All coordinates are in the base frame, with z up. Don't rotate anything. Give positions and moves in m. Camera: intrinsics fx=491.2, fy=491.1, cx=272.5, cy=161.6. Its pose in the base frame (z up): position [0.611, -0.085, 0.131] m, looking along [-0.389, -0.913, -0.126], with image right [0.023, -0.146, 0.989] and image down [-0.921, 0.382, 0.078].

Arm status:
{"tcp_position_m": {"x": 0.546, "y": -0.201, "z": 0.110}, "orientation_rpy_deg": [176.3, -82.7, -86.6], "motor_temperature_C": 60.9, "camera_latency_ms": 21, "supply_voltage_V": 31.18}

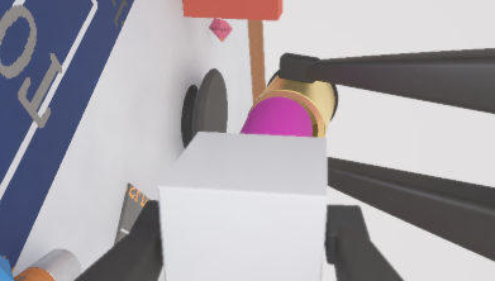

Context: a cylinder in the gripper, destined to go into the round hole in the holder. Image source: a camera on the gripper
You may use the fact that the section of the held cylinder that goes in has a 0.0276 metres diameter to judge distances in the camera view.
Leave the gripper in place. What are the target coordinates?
{"x": 0.546, "y": -0.201, "z": 0.110}

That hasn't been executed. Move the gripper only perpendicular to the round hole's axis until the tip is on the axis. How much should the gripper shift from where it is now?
{"x": -0.002, "y": 0.000, "z": 0.002}
